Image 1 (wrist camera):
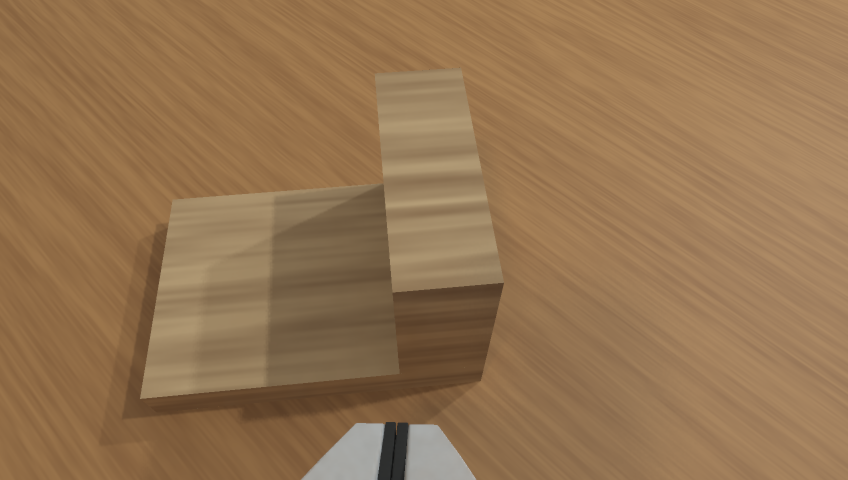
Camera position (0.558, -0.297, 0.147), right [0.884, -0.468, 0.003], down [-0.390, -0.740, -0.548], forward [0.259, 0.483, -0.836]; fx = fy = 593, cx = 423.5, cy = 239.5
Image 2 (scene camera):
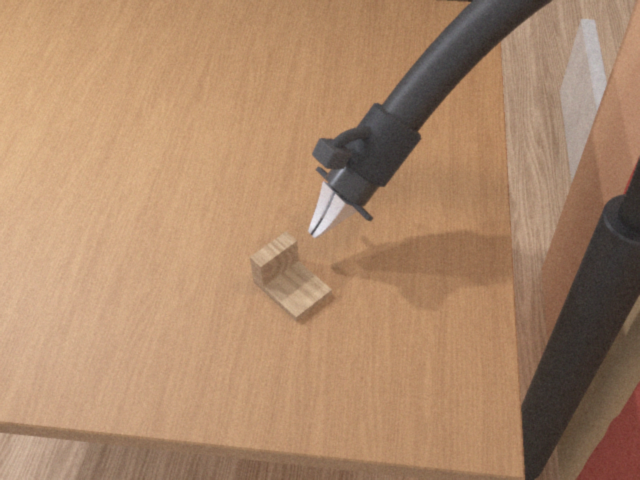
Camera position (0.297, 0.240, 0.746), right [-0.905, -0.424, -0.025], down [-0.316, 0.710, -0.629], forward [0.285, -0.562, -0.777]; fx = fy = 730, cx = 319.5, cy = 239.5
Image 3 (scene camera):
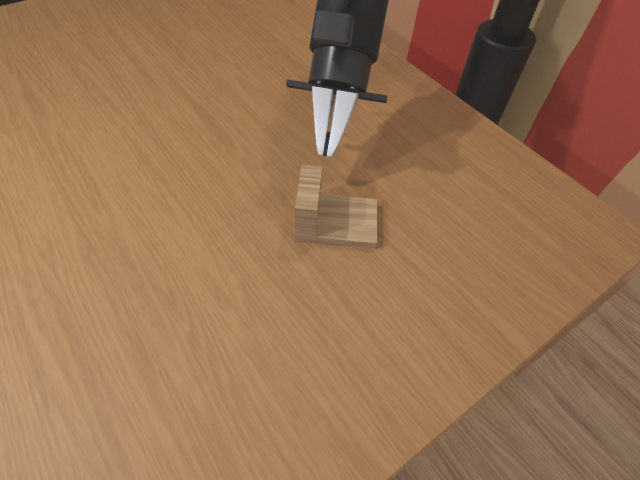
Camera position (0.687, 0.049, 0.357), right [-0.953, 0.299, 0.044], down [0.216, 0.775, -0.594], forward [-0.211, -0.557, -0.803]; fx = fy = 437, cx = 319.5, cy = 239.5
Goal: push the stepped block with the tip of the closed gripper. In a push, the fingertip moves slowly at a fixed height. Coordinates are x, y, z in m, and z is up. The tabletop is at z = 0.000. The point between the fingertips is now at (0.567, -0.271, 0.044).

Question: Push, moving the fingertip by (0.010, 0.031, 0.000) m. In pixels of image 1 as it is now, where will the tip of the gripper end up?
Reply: (373, 273)

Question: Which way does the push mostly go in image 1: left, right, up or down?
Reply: up

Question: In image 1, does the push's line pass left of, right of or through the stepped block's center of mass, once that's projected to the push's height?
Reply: Through it

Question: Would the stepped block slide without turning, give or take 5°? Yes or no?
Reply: Yes

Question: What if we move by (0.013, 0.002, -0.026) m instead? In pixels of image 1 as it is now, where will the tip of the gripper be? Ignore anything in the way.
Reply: (450, 432)

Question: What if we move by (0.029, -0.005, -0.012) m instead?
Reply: (540, 404)

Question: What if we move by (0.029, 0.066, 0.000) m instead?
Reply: (383, 129)

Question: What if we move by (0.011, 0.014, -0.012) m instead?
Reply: (413, 365)
